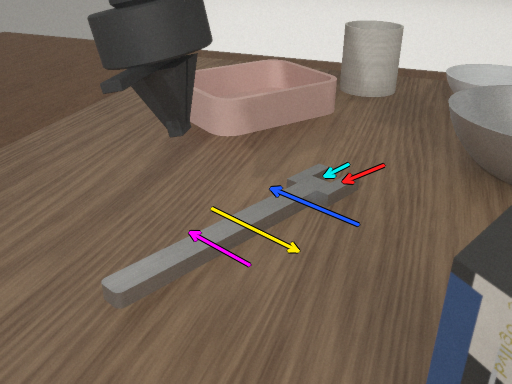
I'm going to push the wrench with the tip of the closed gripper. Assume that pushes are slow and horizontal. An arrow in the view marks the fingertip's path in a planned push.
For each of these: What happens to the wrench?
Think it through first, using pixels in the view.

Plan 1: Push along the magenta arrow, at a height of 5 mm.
Center of mass: [255, 219]
Path: [249, 264] to [190, 232]
Looking along the push, its line passes 46 mm left of the center of mass.
Pushing on the left turns it clockwise.
Answer: It slides, and turns clockwise by about 20° (seen from above).
